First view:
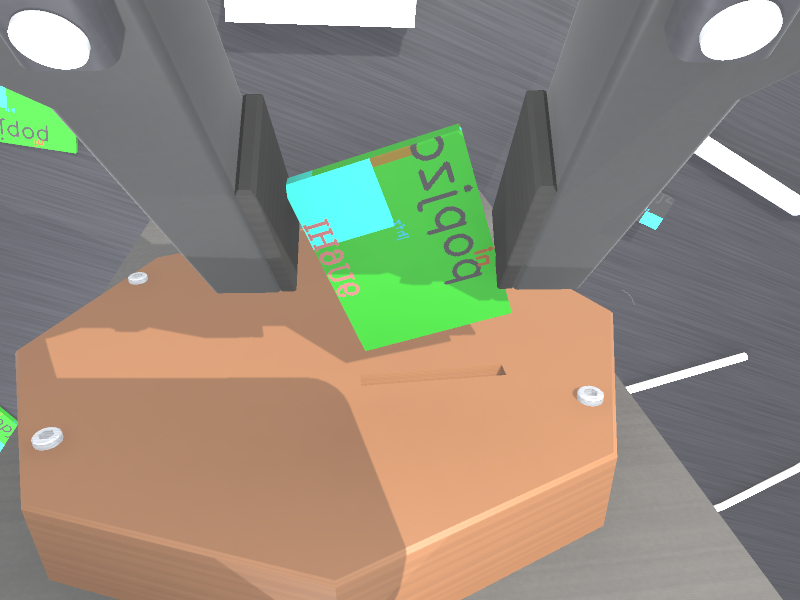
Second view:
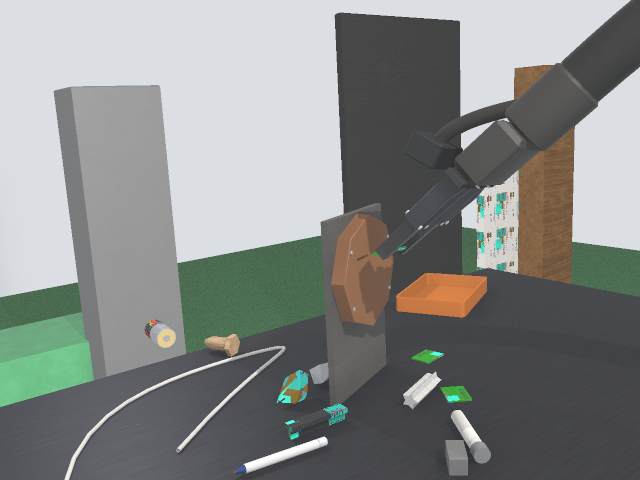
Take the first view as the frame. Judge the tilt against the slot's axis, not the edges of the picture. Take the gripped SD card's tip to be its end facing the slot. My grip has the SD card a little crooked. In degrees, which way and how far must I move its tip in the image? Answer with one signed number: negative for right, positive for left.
17°

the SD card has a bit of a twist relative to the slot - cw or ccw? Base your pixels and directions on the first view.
cw

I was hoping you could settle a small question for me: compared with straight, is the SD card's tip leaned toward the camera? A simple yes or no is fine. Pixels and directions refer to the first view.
No

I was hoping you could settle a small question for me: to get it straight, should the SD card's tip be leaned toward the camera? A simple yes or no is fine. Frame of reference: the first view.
Yes

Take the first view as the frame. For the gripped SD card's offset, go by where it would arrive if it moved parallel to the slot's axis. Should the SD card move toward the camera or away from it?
away

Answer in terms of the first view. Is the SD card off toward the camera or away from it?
toward
